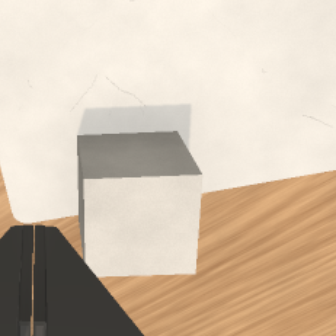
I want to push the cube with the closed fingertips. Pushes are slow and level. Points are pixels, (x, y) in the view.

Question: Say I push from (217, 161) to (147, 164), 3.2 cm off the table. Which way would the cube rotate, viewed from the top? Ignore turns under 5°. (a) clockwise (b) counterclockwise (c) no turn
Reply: b
